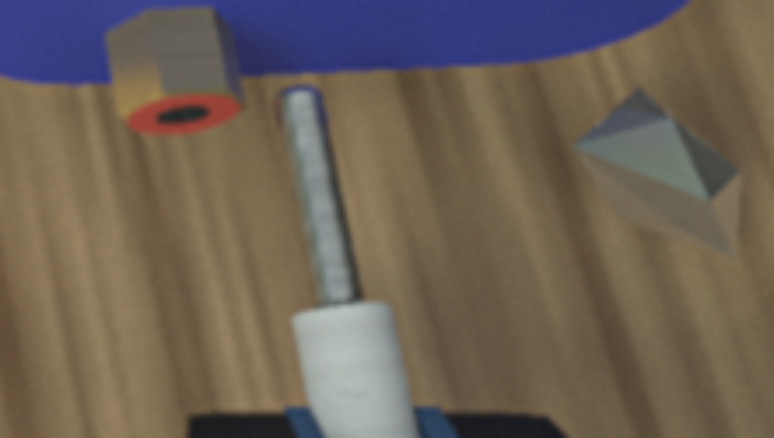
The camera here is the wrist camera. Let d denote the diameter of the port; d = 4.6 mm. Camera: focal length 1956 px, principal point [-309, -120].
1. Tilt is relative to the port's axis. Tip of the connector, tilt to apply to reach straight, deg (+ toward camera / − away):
-5°
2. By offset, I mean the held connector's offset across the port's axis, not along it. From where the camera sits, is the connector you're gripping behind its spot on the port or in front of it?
In front
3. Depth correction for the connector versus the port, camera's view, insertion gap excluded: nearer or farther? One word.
farther
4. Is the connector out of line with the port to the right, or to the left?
right
